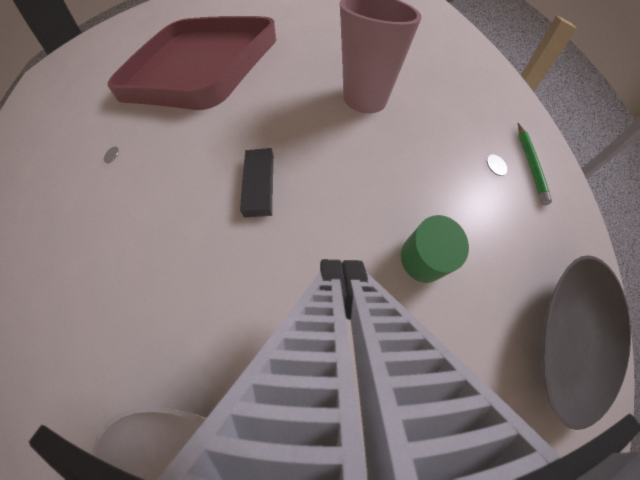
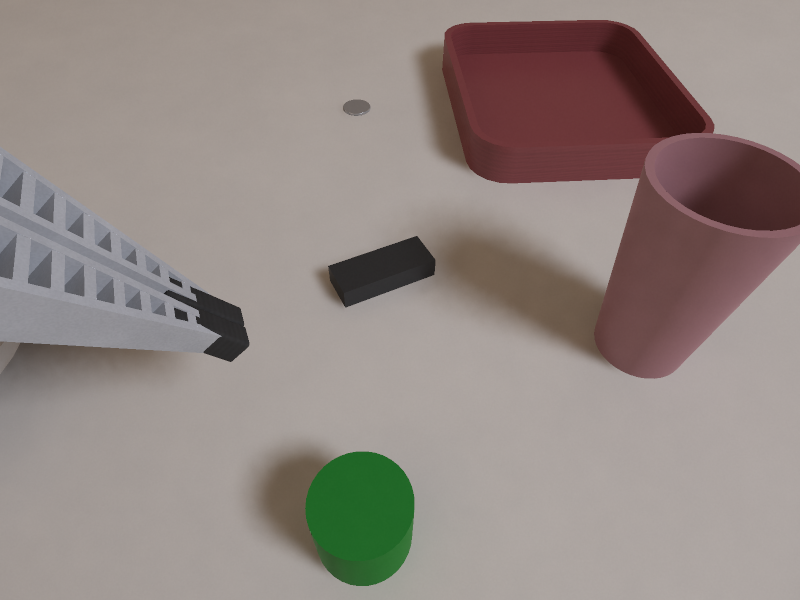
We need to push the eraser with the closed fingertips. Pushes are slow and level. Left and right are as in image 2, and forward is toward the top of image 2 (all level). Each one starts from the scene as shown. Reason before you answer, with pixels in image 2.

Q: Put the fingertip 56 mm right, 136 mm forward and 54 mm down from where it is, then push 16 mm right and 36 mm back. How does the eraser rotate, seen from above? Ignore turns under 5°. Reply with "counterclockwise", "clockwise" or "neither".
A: Center of mass: [382, 270]
Path: [390, 211] to [417, 253]
Looking along the push, its line passes 24 mm left of the center of mass.
Pushing on the left turns it clockwise.
Answer: clockwise

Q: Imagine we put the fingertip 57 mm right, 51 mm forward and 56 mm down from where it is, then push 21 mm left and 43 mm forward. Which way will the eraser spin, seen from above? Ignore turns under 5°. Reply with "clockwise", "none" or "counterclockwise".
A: Center of mass: [382, 270]
Path: [389, 320] to [353, 261]
Looking along the push, its line passes 11 mm left of the center of mass.
Pushing on the left turns it clockwise.
Answer: clockwise
